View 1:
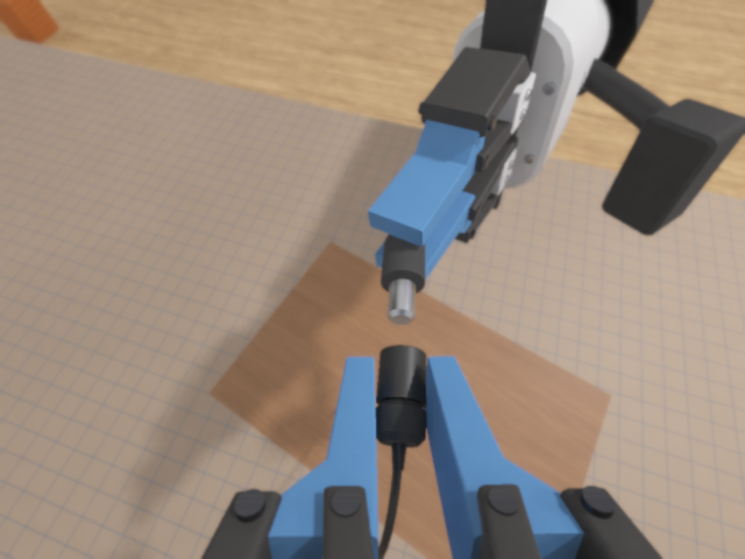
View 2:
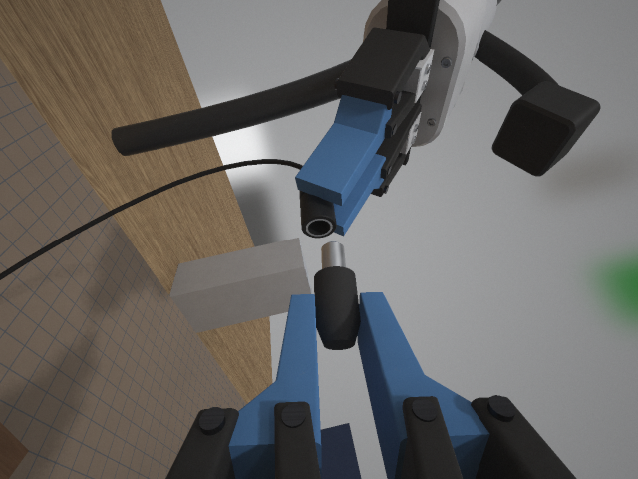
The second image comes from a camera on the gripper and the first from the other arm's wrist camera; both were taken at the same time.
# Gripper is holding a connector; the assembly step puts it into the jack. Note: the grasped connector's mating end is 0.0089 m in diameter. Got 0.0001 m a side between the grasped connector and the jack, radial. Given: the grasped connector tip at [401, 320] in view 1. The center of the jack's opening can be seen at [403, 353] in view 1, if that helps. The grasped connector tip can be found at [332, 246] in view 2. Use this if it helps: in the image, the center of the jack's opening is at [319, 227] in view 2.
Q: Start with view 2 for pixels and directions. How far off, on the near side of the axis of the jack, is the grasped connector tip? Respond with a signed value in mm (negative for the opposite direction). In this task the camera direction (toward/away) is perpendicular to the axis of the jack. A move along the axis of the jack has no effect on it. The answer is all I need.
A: -1.3
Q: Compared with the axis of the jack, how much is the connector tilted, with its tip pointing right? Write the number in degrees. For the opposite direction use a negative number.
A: 2.9
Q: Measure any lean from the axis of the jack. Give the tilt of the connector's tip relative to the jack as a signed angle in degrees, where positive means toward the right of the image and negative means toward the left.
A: +2.9°
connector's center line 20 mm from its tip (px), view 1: [403, 269]
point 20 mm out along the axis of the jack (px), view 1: [405, 297]
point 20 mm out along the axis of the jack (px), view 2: [323, 269]
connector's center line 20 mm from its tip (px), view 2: [335, 292]
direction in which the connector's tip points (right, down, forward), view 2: [-0.03, -0.79, 0.61]
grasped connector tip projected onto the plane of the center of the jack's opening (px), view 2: [330, 228]
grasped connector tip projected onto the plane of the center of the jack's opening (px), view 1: [399, 347]
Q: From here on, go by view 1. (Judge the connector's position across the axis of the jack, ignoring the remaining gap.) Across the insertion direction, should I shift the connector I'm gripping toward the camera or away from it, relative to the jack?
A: I should shift it away from the camera.
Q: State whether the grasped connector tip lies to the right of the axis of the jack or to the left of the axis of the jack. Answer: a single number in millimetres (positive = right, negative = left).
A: -1.1
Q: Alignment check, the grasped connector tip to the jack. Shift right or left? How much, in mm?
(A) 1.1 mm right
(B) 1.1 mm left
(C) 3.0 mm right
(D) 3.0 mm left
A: A
